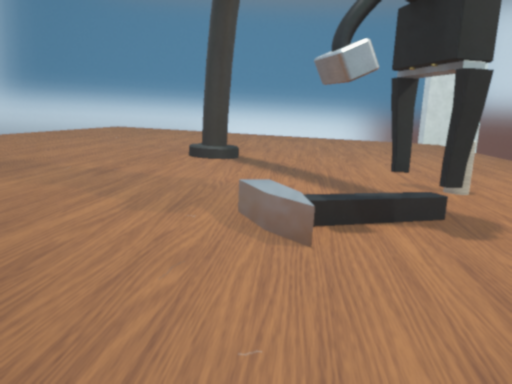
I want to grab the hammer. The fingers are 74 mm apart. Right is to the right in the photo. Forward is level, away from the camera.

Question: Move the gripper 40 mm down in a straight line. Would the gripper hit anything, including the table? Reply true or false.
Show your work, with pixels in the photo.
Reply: Path of the gripper's tip: (422, 178) to (417, 223)
Height above the table: 34 mm to -6 mm
After 36 mm, a finger hits the table at (390, 208).
Answer: true
